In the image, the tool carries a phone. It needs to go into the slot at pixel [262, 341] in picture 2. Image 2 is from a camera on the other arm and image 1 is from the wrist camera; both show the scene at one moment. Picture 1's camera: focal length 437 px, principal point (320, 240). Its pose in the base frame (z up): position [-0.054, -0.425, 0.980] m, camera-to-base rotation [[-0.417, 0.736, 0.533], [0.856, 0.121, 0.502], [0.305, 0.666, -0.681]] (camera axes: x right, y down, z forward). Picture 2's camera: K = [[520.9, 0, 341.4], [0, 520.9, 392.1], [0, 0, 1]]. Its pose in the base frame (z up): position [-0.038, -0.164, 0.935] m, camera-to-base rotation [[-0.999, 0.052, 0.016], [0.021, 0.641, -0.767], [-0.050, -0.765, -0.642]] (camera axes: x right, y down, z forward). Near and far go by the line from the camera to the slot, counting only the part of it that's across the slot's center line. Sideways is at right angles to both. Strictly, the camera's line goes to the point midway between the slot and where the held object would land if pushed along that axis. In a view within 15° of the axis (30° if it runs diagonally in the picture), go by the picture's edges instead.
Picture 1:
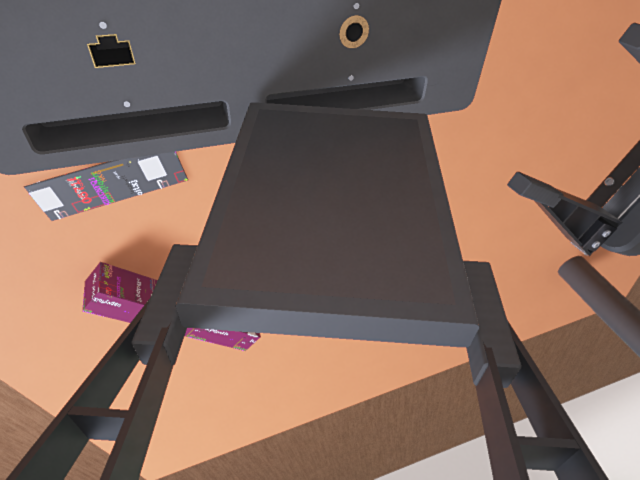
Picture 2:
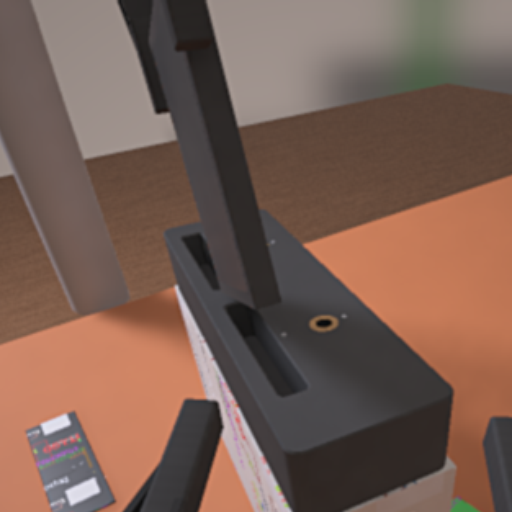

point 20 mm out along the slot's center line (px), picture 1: (367, 122)
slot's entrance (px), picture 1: (349, 98)
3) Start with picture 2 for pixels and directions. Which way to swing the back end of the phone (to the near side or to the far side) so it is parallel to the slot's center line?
near side
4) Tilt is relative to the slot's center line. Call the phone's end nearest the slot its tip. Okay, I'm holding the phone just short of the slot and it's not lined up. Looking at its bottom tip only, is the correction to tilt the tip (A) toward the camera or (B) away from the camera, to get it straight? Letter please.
B
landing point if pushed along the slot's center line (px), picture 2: (253, 329)
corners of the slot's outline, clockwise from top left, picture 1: (266, 96), (426, 76), (422, 101), (268, 122)
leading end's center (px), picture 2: (247, 296)
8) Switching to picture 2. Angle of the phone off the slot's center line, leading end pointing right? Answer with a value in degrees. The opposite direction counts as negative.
5
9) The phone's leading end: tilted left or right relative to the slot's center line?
right
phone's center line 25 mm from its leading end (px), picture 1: (335, 155)
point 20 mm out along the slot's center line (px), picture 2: (253, 296)
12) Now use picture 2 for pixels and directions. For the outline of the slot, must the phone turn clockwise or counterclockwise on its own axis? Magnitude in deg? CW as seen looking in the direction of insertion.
1° counterclockwise
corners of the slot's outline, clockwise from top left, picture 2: (223, 305), (247, 299), (310, 387), (280, 397)
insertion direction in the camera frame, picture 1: [-0.30, -0.67, 0.68]
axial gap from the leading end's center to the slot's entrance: 14.8 mm
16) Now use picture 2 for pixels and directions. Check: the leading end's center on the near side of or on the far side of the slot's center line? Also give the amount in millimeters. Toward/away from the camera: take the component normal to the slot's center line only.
10.1 mm to the far side
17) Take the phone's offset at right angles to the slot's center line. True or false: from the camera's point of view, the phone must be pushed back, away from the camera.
False
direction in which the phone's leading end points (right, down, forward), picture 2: [0.21, 0.91, 0.35]
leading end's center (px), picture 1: (337, 119)
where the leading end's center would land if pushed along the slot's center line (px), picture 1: (325, 101)
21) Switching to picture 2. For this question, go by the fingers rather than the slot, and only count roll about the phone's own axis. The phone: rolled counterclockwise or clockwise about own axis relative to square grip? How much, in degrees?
1° clockwise
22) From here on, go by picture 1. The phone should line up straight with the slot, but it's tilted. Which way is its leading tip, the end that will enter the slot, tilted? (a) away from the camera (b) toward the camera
a
